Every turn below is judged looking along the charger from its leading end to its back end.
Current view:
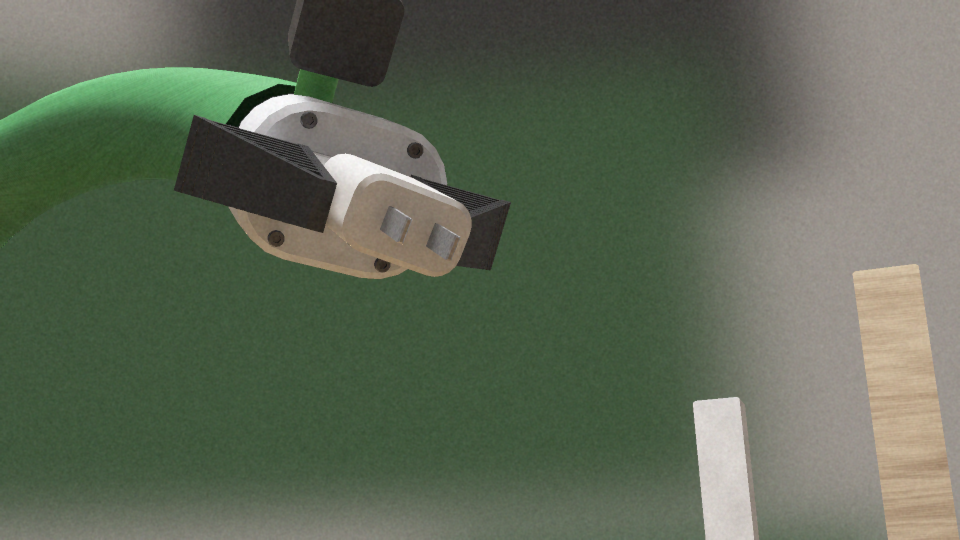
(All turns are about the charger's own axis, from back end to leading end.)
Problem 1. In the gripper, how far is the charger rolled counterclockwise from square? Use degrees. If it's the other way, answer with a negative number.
-5
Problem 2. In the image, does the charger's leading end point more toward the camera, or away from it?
toward
